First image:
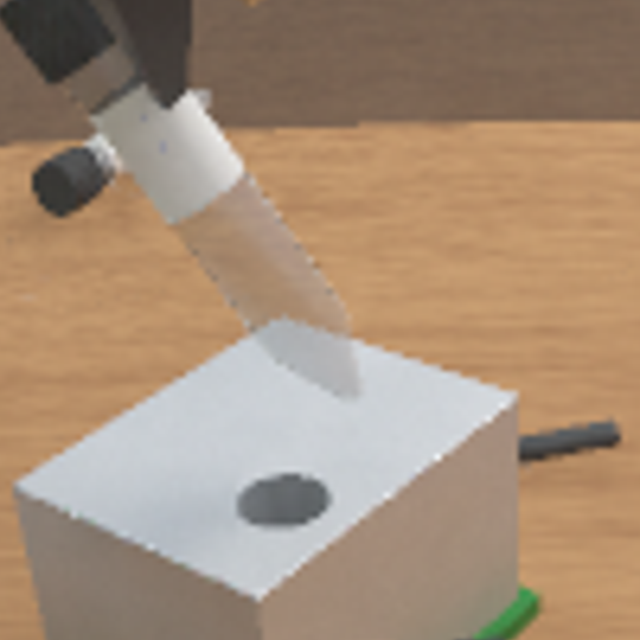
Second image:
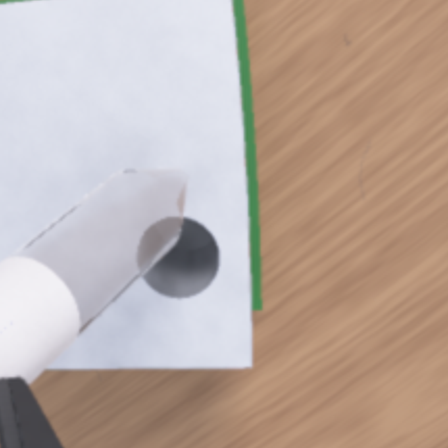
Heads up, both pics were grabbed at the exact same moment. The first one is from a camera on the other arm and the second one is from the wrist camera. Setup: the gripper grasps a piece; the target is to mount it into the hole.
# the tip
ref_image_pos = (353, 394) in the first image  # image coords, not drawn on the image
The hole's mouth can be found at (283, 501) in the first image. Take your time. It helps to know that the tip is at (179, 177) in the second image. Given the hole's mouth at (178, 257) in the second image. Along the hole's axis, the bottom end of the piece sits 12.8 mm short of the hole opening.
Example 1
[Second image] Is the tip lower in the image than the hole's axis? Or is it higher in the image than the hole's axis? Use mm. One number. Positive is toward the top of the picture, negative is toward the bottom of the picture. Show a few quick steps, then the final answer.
Tip at (179, 177), hole at (178, 257)
Gap along the axis ≈ 12.8 mm
Pushed straight in, it lands at (182, 166)
Its miss has a component of 91.6 px toward the top of the picture
Scale that way ≈ 5.15 px/mm
Offset = 91.6 / 5.15 = 17.8 mm
Answer: 17.8
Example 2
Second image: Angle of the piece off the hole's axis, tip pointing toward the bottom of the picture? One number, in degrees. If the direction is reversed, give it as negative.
-18
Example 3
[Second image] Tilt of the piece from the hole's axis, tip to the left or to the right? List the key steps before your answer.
Tip at (179, 177)
50 mm back along its center line: (7, 328)
If it were straight, that would be at (158, 245)
The difference has a component of 152.3 px to the left
At about 7.56 px/mm, that's 152.3 / 7.56 = 20.1 mm
Its rear end leans asin(20.1 / 50) = 24° that way, so its tip points to the right
Answer: Right
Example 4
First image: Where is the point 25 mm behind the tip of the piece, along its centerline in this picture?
(270, 281)
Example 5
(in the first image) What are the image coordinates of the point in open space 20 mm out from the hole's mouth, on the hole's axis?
(273, 399)
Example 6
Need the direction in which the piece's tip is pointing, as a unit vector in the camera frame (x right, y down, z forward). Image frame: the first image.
[0.53, 0.71, 0.47]
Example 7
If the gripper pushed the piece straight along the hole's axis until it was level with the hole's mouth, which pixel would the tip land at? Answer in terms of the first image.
(357, 457)
